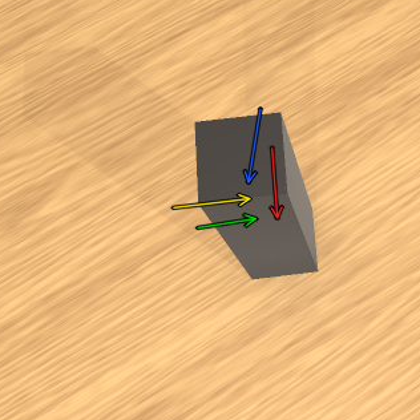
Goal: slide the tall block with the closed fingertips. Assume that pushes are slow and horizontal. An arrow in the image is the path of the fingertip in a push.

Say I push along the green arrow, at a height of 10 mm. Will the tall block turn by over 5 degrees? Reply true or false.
true
